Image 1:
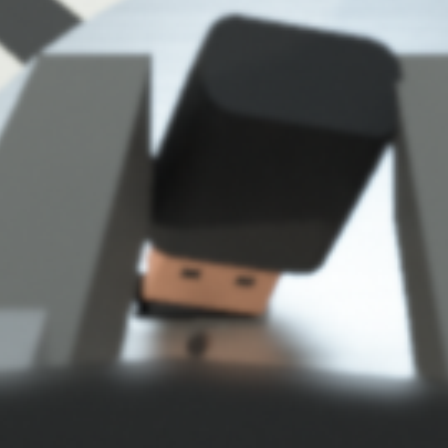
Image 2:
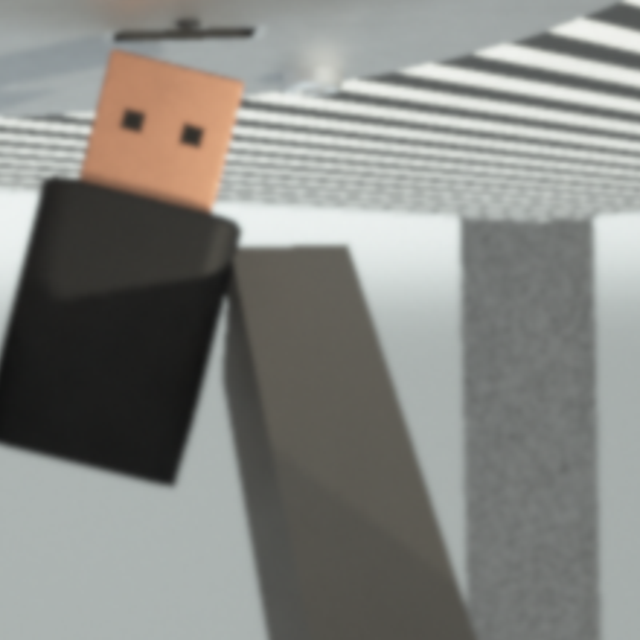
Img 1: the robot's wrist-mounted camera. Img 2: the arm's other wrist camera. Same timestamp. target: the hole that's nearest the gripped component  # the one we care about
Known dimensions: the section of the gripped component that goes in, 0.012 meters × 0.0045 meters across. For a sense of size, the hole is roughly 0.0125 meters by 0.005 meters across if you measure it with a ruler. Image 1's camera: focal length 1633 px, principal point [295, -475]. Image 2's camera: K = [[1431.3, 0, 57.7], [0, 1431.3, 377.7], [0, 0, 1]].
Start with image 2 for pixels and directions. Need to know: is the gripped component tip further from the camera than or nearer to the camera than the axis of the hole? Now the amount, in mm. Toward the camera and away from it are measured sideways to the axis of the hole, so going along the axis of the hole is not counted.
1 mm nearer
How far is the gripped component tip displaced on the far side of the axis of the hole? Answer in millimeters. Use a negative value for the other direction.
-1
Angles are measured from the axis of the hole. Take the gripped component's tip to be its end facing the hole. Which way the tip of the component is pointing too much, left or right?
It points too much to the right.
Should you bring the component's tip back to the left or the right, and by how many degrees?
The left, 16°
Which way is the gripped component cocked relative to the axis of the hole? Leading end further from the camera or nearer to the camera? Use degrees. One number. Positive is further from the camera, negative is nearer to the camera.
+2
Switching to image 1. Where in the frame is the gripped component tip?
[204, 284]
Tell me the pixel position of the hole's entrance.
[197, 294]
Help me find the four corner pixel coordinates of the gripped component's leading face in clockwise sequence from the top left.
[146, 253], [264, 271], [263, 315], [142, 298]
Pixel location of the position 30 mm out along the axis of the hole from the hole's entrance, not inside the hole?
[185, 117]
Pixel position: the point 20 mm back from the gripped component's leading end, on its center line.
[257, 173]
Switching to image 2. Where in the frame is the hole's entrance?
[184, 34]
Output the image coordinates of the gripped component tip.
[176, 69]
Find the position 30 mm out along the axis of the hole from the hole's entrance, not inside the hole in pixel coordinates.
[192, 372]
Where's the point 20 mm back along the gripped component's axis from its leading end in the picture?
[120, 288]
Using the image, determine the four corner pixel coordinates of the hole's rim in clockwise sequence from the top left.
[114, 30], [258, 26], [251, 37], [113, 42]
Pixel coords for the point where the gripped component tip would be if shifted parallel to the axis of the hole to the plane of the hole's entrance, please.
[175, 33]
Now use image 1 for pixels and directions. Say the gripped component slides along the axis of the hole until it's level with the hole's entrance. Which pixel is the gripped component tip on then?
[205, 301]
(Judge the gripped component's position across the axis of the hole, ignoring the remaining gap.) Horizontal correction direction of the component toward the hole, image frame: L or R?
L
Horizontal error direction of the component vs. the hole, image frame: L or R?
R
